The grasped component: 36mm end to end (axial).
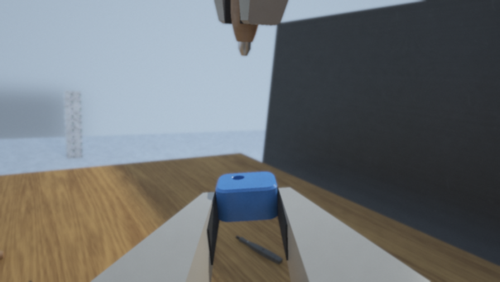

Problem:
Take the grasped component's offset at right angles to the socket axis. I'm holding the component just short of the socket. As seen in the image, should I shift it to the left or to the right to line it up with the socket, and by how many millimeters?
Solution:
To the left, 7 mm
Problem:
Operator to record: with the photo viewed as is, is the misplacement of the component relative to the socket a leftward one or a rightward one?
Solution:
Rightward
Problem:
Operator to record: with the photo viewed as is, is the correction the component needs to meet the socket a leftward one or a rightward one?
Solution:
Leftward
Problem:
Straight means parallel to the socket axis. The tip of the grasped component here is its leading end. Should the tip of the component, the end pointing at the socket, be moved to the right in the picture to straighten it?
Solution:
Yes
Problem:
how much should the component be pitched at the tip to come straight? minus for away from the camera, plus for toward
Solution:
+8°
